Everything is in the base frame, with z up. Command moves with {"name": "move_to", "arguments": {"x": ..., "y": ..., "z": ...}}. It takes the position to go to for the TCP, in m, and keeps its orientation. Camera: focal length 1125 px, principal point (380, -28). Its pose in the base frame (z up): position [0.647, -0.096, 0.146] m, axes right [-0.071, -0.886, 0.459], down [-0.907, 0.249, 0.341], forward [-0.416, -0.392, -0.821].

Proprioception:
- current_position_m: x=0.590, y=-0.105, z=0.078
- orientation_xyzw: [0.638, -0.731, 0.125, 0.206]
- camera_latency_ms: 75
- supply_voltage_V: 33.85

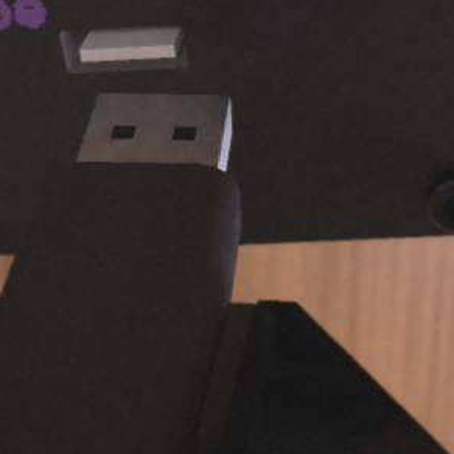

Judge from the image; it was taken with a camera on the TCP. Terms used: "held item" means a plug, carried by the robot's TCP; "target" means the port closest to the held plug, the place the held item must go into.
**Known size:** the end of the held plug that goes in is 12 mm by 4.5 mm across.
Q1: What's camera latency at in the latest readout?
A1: 75 ms
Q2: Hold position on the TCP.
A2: {"name": "move_to", "arguments": {"x": 0.590, "y": -0.105, "z": 0.078}}
